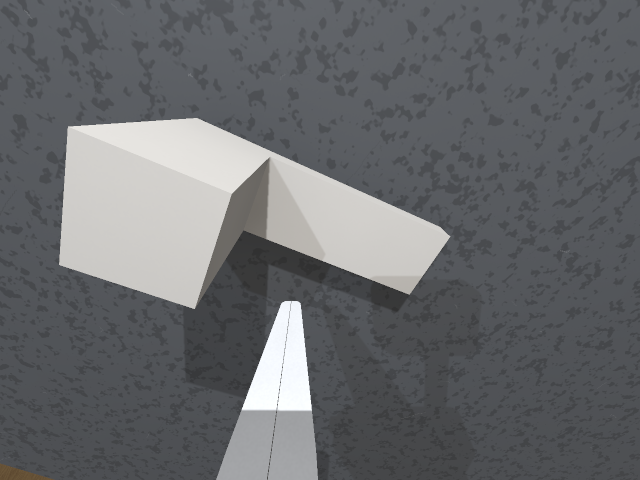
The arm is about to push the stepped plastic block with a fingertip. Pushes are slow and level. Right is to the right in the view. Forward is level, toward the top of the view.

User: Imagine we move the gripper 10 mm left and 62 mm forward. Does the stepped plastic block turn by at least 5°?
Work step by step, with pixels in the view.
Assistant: The push goes from (291, 304) to (251, 151).
In the view, it goes mostly up.
The center of mass is at (253, 206). Projected to the push's height, it's at (244, 220).
The push's line passes right of the center of mass.
Pushing up, right of the center of mass, turns it counterclockwise.
Answer: Yes.
